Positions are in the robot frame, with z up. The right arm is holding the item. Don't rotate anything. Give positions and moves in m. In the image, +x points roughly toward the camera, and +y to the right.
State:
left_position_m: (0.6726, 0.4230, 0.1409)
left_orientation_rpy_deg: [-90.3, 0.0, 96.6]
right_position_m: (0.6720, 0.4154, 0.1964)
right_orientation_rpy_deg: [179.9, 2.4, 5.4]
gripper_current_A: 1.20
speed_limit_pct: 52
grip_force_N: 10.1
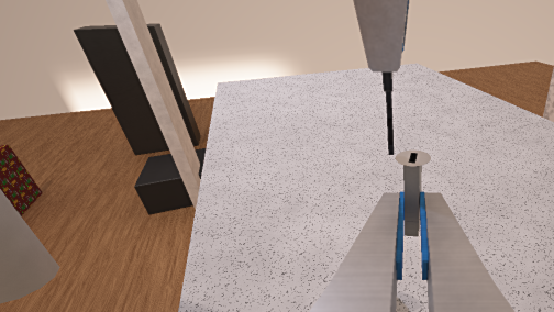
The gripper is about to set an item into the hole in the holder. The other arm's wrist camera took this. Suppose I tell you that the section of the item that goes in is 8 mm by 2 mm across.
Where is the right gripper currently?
(0.6720, 0.4154, 0.1964)
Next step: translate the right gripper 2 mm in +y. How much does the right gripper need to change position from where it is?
(0.0000, 0.0020, 0.0000)
